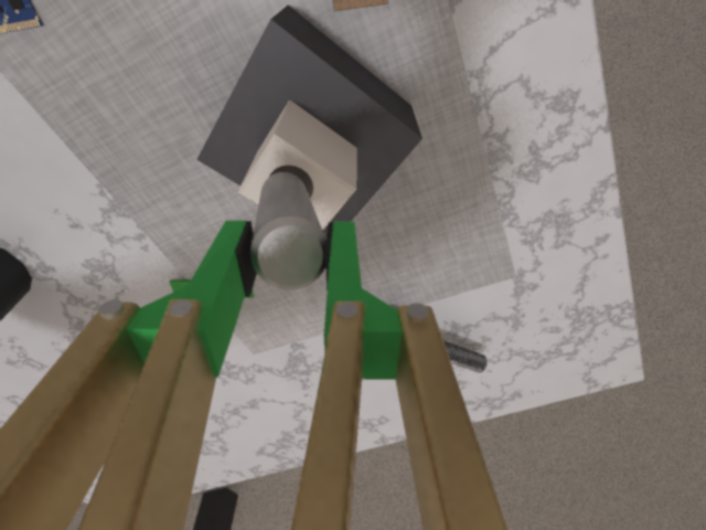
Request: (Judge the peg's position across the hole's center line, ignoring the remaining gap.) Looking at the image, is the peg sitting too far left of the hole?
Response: Yes

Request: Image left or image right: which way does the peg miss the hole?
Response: Image left

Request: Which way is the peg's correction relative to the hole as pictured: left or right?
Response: Right

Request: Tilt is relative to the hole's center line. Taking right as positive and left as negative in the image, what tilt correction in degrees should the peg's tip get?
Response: 4.4°

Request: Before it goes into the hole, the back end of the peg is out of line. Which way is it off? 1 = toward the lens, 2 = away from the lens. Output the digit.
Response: 1

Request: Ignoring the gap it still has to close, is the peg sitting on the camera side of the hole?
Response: No

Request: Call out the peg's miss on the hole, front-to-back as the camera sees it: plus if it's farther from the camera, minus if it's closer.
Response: +3 mm
